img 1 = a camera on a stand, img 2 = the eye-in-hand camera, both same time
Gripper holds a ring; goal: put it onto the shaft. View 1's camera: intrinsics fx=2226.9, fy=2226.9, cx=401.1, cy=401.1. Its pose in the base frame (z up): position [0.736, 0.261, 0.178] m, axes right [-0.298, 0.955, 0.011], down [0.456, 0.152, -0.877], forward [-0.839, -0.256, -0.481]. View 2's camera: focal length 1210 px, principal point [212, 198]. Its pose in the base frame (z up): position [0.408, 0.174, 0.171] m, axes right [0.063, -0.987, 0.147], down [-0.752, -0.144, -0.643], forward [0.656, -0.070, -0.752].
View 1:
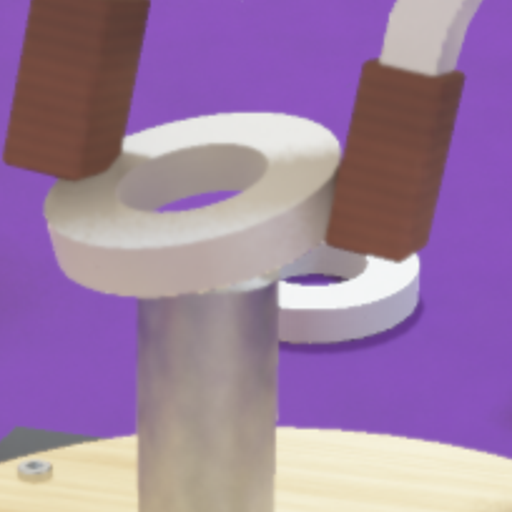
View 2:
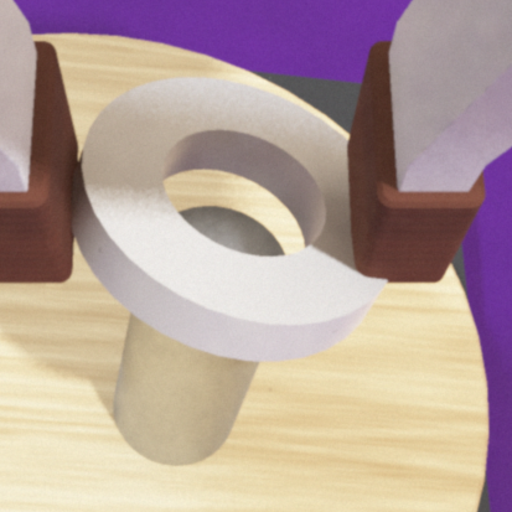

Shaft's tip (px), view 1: [208, 270]
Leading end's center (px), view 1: [203, 225]
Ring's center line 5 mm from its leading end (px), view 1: [195, 189]
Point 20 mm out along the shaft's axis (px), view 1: [210, 117]
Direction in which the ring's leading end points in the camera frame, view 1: [0.16, 0.85, 0.50]
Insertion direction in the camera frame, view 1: [-0.04, 0.93, 0.36]
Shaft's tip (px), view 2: [215, 269]
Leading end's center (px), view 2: [226, 230]
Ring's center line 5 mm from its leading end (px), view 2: [240, 201]
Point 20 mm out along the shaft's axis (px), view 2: [243, 177]
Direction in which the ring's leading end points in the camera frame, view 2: [-0.30, 0.67, 0.67]
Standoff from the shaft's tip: 6.5 mm
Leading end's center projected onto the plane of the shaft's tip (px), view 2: [218, 257]
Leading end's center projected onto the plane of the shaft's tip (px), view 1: [202, 274]
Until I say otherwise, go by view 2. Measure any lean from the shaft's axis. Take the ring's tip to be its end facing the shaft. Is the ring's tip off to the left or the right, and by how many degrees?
The left, 6°
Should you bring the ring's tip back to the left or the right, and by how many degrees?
The right, 6°
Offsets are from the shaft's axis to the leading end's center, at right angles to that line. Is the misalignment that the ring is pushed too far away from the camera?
Yes
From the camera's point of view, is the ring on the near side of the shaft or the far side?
The far side.
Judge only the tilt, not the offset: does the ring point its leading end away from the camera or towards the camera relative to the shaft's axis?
Towards
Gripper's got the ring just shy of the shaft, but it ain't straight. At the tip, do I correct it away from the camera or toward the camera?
Away
